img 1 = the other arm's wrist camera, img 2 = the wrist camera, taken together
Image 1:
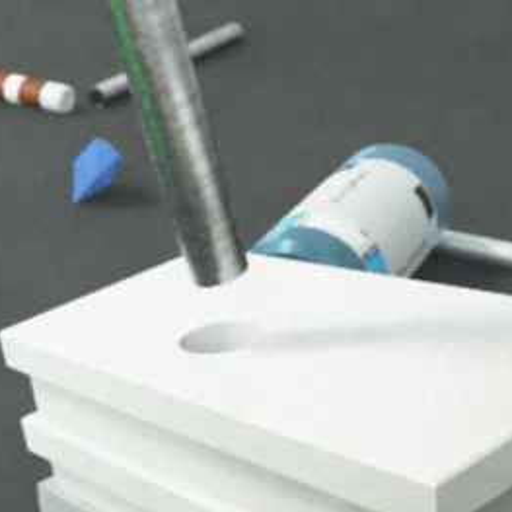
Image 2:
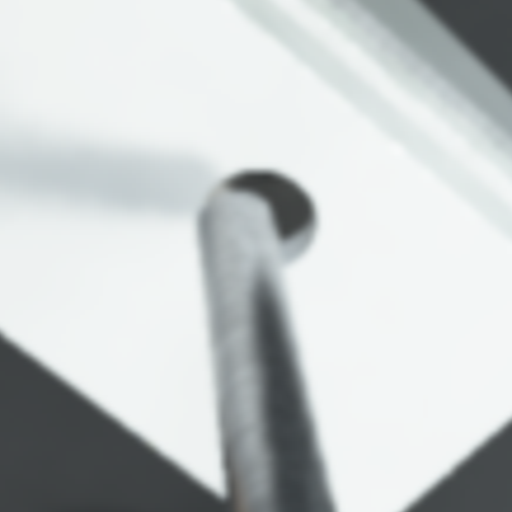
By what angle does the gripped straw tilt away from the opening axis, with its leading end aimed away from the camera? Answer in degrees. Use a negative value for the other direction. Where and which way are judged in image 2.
+8
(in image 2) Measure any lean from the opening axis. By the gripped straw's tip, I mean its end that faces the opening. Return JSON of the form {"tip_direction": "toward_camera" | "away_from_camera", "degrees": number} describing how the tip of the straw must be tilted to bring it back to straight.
{"tip_direction": "toward_camera", "degrees": 8}
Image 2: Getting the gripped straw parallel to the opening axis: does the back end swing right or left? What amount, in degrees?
6° left
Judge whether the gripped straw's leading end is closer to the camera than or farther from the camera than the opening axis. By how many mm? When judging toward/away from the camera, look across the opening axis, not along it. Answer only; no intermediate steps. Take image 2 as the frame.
4.9 mm closer
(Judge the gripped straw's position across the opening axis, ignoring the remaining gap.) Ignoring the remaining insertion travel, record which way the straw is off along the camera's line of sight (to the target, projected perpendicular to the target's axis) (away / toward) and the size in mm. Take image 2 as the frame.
Toward, 4.9 mm
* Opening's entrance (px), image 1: (220, 337)
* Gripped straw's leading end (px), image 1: (219, 272)
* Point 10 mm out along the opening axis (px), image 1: (211, 272)
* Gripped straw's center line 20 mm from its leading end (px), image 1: (178, 133)
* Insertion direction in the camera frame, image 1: [0.19, 0.87, 0.45]
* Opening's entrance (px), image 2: (259, 221)
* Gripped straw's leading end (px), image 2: (234, 229)
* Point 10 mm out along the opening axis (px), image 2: (255, 266)
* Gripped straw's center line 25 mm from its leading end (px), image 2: (251, 327)
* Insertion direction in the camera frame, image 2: [-0.01, -0.46, 0.89]
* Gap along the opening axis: 11.4 mm
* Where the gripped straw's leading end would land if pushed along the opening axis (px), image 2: (240, 178)
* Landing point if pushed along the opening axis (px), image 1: (231, 349)
